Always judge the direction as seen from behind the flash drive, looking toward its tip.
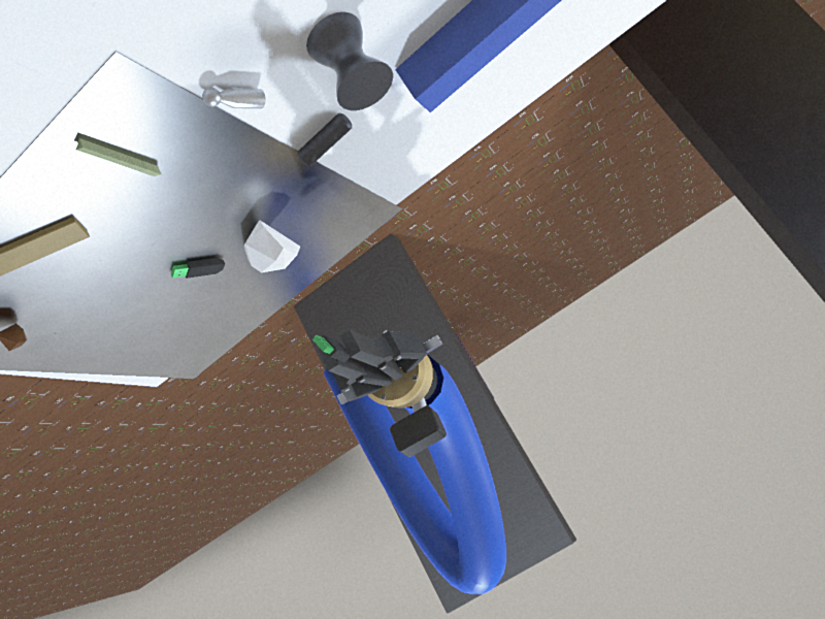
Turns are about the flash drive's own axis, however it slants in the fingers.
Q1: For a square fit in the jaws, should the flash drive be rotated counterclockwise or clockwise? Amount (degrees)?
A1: 15.8 degrees counterclockwise
